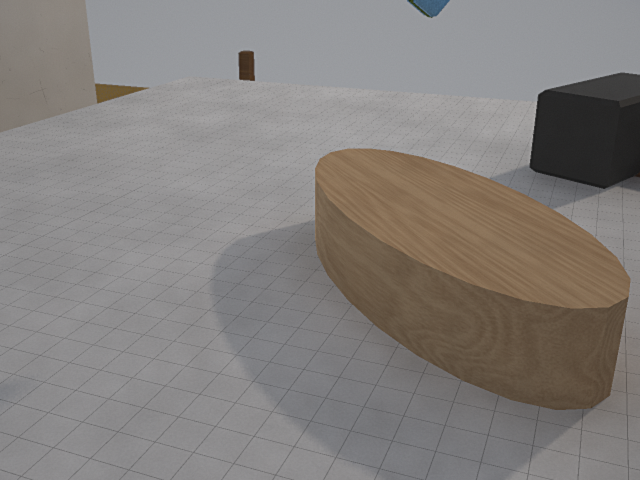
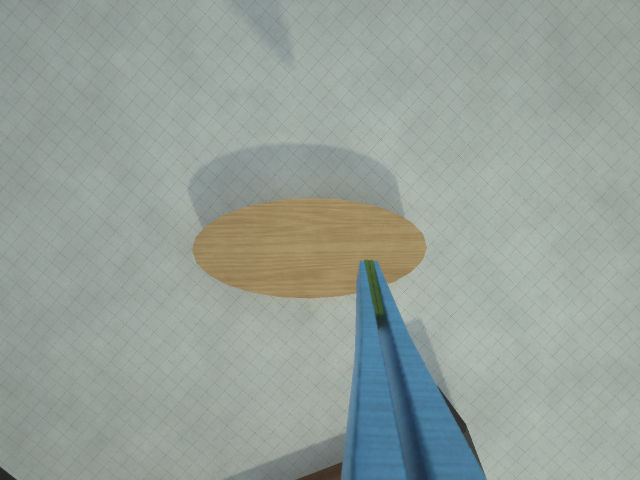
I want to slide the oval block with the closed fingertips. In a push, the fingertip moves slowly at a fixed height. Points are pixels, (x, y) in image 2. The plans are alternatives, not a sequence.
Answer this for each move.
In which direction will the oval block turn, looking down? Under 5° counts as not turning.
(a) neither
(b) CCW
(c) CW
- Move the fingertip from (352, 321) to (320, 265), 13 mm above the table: a
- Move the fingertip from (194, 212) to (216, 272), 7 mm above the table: b
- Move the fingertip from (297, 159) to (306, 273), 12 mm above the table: b
